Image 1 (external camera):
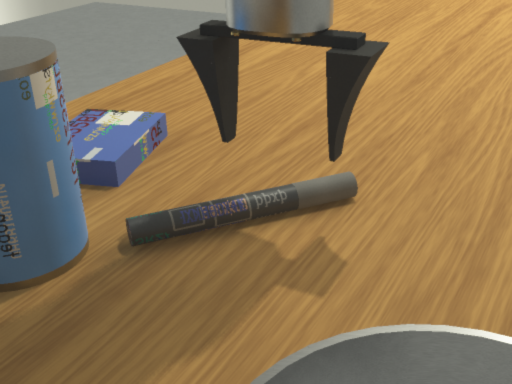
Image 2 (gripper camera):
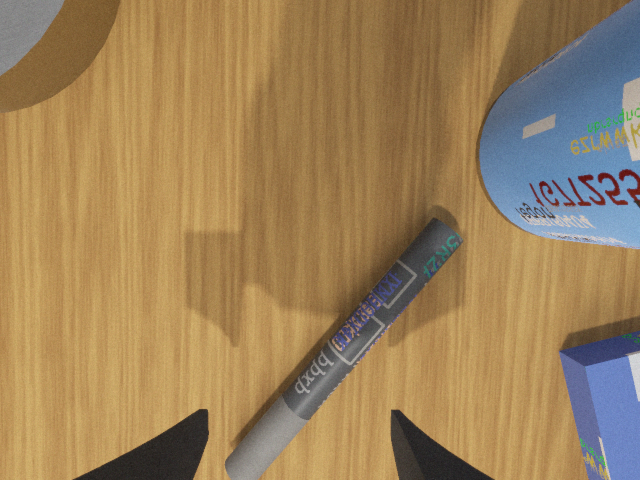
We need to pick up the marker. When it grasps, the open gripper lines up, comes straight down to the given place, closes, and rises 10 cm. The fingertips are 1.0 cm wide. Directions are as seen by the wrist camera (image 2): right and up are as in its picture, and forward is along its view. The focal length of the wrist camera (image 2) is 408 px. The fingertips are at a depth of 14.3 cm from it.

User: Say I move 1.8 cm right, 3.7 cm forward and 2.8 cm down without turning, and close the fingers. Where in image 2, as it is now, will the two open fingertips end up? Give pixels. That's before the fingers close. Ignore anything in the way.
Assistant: (272, 447) and (417, 448)

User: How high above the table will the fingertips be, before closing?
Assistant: 0.7 cm

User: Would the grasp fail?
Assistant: Yes

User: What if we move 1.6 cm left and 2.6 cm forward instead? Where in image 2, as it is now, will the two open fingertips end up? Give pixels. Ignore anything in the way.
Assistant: (187, 394) and (341, 395)

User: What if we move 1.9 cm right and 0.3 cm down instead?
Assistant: (262, 430) and (444, 431)

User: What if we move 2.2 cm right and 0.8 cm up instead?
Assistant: (270, 399) and (453, 399)

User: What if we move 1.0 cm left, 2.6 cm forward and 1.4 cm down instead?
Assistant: (201, 428) and (355, 428)

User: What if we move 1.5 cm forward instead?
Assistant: (219, 405) and (383, 405)

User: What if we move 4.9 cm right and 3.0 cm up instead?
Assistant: (349, 339) and (532, 339)
